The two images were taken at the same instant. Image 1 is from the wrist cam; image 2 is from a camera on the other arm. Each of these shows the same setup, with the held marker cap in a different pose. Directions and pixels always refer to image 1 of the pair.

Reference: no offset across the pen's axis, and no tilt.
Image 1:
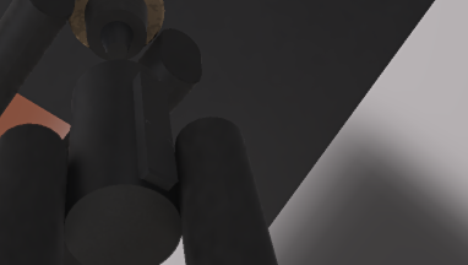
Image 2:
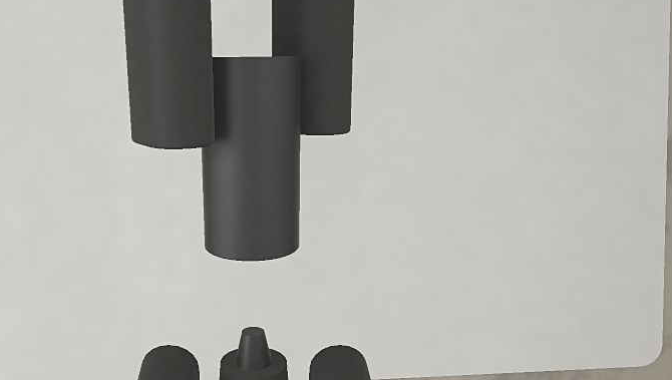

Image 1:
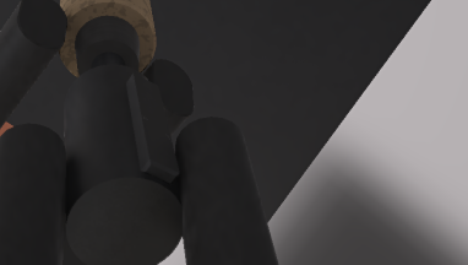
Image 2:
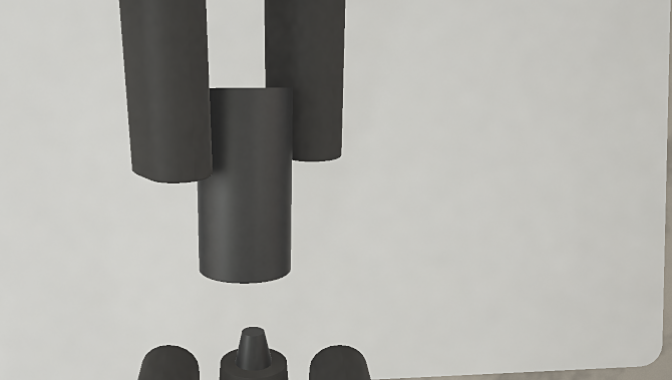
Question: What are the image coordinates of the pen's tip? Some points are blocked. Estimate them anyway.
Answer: (109, 83)
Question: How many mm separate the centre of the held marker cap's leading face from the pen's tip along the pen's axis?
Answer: 12 mm
